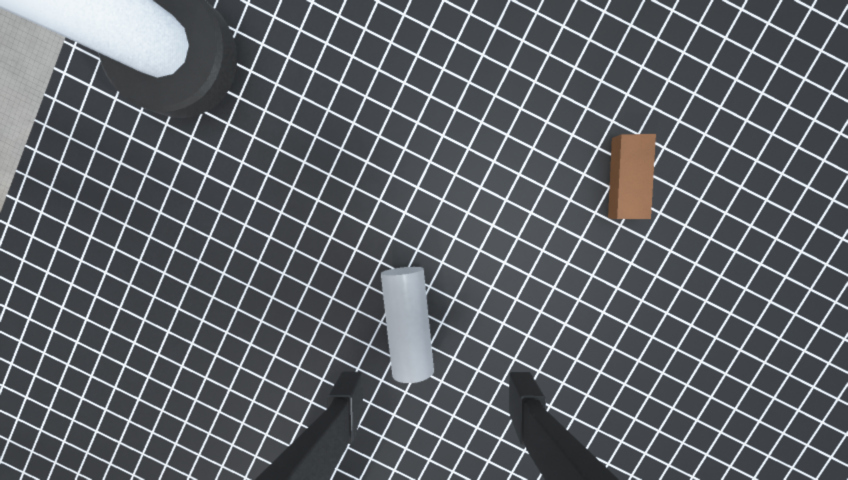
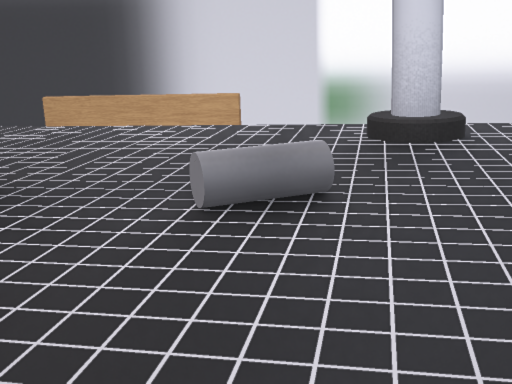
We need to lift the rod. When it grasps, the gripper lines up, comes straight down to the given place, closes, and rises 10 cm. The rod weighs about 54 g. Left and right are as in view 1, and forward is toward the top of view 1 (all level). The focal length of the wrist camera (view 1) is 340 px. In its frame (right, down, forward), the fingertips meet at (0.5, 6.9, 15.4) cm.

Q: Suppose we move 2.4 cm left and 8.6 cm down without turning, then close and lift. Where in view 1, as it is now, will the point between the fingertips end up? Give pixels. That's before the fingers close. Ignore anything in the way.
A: (400, 327)

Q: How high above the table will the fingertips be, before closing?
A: 2.8 cm

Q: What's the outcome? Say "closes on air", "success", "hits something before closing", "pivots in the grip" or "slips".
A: slips
